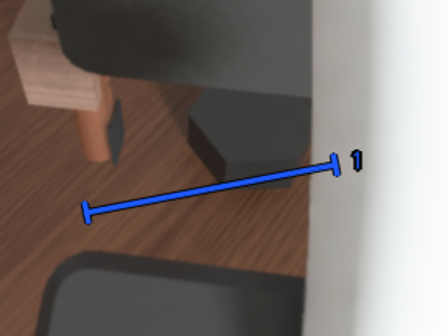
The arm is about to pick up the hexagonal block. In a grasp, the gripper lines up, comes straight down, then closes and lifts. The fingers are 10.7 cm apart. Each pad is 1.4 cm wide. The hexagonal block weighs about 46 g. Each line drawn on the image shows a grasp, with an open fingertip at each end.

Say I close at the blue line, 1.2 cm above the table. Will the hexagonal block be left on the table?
Yes.
